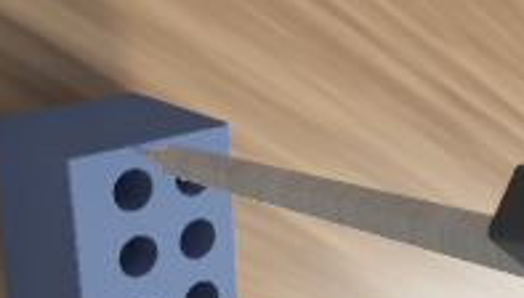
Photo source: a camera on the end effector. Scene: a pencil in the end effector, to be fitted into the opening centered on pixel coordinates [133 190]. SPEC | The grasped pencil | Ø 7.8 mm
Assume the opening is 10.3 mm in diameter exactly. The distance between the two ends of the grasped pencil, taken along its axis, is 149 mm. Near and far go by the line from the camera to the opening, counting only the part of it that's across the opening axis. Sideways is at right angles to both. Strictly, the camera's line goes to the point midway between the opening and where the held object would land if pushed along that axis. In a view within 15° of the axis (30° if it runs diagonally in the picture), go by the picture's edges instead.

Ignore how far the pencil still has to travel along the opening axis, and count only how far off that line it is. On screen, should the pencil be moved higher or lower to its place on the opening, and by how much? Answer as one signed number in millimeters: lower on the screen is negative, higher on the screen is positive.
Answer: -8.8 mm
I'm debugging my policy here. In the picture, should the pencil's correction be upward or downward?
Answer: Downward
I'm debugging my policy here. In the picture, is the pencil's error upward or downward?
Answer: Upward
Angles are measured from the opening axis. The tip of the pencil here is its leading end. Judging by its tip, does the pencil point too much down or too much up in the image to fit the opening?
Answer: down
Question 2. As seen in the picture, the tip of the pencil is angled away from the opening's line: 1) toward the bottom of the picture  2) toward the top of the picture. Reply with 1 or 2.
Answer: 1
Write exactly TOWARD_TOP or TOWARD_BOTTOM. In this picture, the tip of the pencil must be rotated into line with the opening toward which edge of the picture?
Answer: TOWARD_TOP
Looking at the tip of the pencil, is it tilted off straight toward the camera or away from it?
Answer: Away
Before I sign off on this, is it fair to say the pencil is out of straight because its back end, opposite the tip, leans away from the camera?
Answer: No
